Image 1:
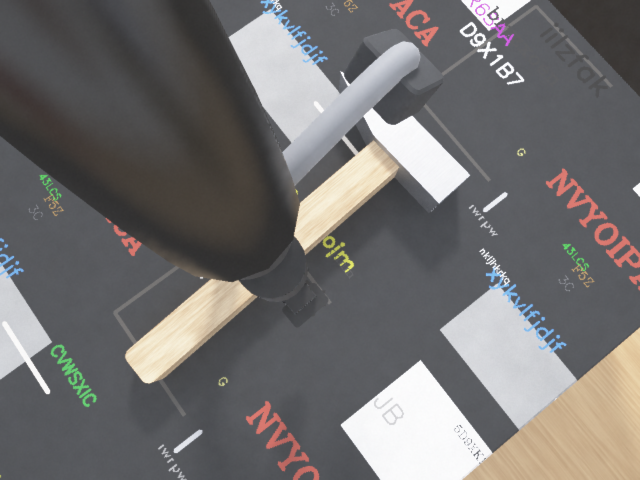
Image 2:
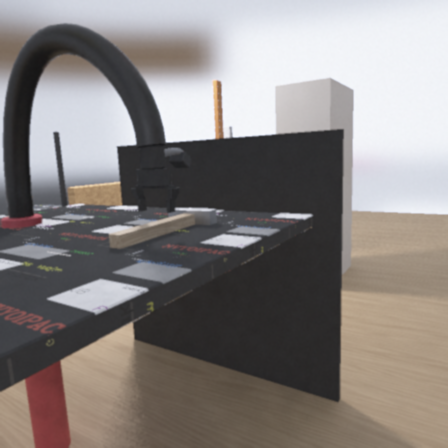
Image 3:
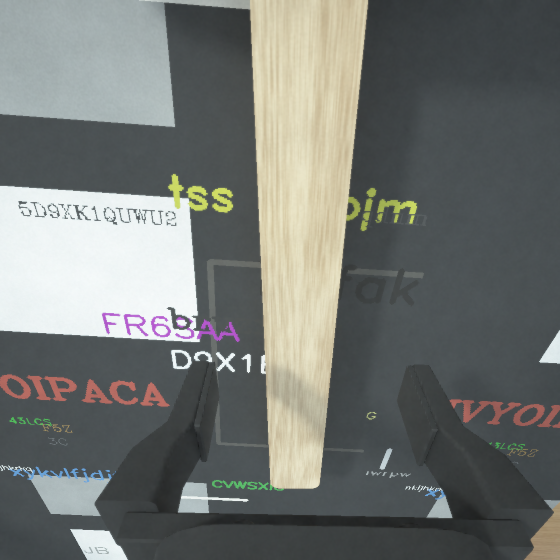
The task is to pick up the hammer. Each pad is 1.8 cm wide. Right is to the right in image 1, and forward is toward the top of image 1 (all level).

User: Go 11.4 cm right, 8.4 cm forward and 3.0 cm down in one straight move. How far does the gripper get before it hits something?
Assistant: About 11.2 cm
